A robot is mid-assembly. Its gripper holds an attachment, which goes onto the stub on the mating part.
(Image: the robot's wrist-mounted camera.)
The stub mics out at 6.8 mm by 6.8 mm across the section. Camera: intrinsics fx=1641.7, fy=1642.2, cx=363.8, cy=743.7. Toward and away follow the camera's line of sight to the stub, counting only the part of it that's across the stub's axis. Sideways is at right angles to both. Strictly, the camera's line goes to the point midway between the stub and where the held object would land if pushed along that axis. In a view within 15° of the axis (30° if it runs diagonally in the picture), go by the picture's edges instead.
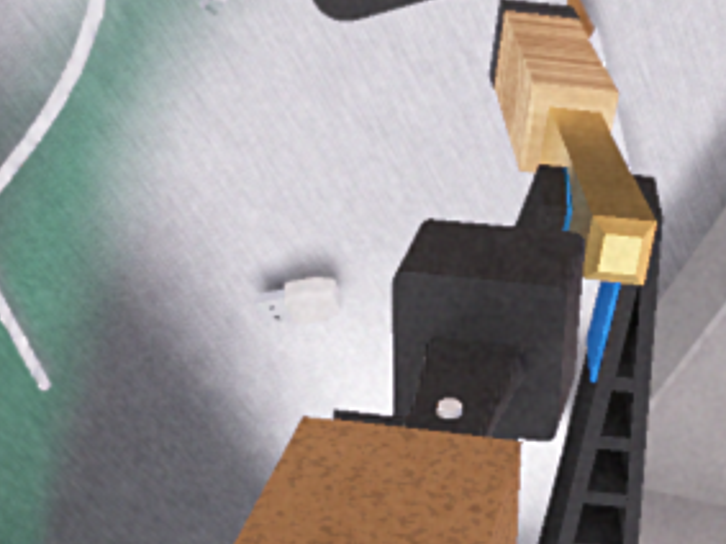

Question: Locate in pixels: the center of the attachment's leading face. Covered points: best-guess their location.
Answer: (499, 302)

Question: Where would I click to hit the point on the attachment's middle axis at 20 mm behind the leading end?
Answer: (460, 398)

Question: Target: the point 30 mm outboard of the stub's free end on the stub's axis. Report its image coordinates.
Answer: (664, 359)

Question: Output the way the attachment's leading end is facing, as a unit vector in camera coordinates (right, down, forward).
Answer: [0.24, -0.65, 0.72]

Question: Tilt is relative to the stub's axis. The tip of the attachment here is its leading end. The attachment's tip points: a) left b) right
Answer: b

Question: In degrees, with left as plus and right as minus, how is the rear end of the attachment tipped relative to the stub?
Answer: +16°

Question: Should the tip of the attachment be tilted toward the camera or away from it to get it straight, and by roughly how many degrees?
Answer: Away from the camera, 2°

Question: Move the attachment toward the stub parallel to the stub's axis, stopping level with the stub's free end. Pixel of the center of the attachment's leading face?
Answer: (496, 288)

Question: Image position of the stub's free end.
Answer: (620, 254)

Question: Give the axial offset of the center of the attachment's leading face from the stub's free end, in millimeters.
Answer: 4.1

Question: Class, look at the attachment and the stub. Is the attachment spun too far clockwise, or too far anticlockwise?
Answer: anticlockwise

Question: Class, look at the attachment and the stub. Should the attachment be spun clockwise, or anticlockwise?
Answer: clockwise

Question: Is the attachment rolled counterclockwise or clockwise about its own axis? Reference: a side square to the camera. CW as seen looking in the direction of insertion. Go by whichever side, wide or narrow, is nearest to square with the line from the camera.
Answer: Counterclockwise

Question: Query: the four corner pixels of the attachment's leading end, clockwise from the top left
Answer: (419, 216), (586, 231), (575, 384), (418, 366)

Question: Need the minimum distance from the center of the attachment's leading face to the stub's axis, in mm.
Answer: 13.4
